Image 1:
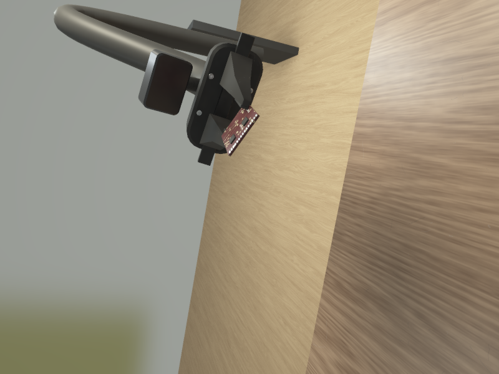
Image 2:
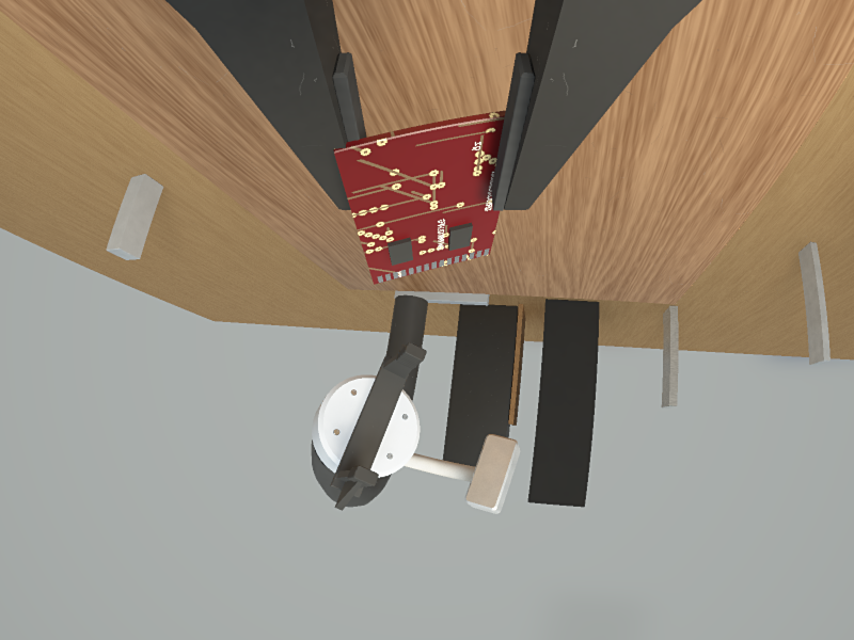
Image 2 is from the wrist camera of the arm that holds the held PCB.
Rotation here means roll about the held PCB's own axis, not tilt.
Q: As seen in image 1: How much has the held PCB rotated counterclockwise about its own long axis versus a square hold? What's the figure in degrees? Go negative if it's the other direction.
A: -16

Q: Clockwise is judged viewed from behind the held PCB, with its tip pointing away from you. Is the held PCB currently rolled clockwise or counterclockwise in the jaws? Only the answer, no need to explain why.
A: Counterclockwise

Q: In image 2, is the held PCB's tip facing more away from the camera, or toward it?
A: Away
